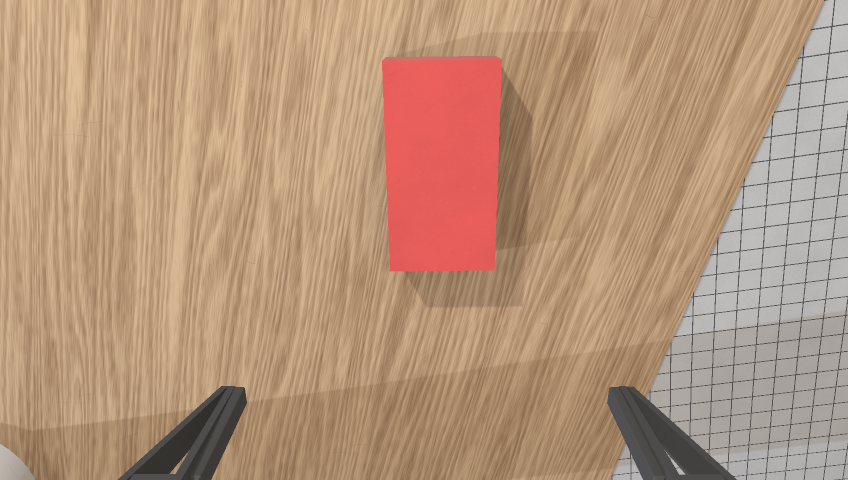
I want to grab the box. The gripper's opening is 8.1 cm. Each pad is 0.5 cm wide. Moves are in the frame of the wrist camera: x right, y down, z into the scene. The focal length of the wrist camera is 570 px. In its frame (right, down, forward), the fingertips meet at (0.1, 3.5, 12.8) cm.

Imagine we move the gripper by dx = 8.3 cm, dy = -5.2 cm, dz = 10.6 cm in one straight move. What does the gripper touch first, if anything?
Nothing
